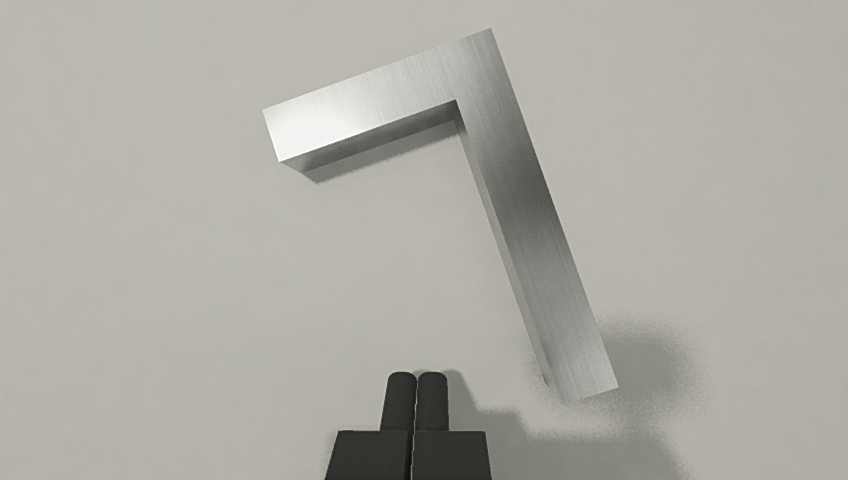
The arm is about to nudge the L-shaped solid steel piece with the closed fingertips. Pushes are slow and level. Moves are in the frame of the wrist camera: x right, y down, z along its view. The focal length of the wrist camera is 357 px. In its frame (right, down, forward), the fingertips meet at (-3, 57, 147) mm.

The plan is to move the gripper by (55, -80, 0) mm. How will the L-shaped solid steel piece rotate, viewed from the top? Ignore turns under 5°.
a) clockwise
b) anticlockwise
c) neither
b

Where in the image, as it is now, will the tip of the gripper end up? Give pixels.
(551, 184)

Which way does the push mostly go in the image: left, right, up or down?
up

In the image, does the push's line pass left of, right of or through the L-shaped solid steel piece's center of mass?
Right of it

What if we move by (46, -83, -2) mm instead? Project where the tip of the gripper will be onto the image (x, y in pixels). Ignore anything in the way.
(529, 175)

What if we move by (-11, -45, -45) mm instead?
(374, 281)
